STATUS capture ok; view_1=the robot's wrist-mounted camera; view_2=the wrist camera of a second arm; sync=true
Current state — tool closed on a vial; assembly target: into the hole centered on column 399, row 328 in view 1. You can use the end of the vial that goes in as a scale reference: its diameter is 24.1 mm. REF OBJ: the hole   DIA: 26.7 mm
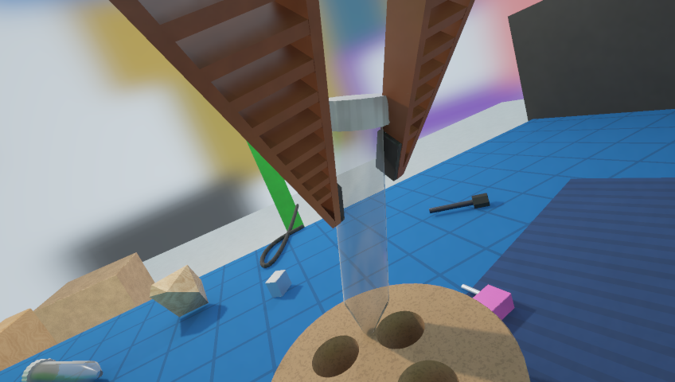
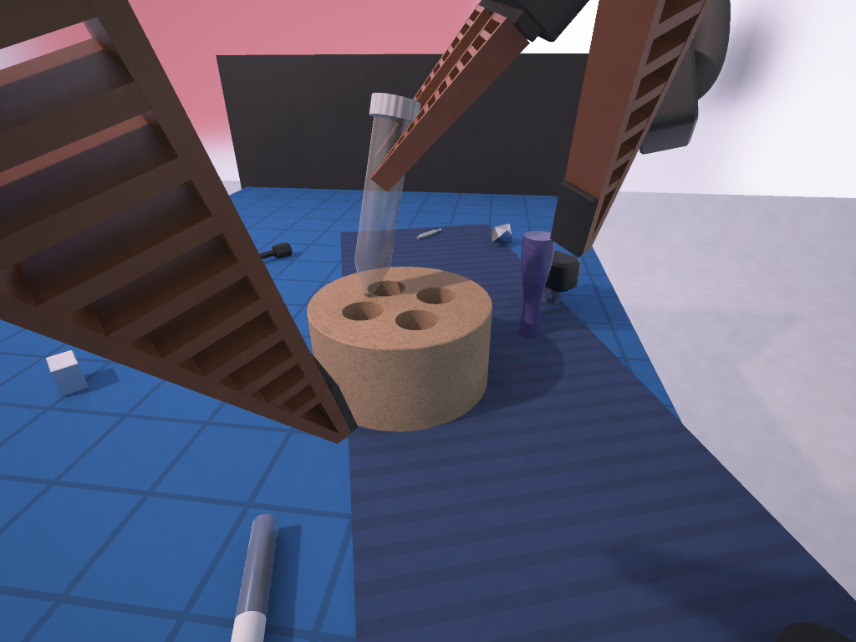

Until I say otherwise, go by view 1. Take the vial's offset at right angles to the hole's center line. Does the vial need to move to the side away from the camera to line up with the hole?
No
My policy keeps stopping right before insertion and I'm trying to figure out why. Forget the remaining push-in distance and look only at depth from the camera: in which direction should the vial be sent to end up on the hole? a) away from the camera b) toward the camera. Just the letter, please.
b
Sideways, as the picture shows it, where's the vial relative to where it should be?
Too far left
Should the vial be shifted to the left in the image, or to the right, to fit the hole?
It should be shifted to the right.
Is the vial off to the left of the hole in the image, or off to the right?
It's off to the left.
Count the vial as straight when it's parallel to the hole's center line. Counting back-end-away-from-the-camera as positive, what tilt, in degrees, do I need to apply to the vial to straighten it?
6 degrees
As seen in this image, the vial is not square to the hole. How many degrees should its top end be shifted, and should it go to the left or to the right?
15 degrees, to the left
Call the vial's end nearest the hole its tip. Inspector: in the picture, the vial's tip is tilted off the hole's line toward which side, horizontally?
Left
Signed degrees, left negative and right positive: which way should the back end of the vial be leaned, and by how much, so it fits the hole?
-15°
